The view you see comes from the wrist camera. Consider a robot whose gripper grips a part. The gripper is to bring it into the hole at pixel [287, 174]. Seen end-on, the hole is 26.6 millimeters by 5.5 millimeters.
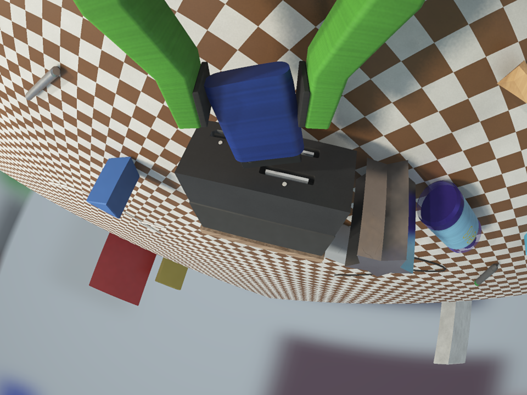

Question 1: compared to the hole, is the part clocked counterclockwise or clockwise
counterclockwise

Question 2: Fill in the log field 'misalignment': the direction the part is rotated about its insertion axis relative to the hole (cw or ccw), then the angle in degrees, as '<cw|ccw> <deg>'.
ccw 14

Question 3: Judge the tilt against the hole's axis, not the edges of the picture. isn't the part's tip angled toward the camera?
yes

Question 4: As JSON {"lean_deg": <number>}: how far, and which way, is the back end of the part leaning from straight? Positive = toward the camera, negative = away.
{"lean_deg": -4}

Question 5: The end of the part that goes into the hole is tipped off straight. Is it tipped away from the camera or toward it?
toward

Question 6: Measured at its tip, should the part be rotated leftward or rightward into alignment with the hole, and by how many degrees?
Leftward, 12°

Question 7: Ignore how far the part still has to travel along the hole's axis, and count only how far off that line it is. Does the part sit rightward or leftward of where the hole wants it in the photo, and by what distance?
Leftward, 7.4 mm

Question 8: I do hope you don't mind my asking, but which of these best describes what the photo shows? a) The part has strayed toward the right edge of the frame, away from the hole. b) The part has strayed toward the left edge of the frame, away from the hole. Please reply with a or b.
b

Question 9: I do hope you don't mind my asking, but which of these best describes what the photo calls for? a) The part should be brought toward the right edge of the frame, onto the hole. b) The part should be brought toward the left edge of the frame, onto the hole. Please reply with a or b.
a
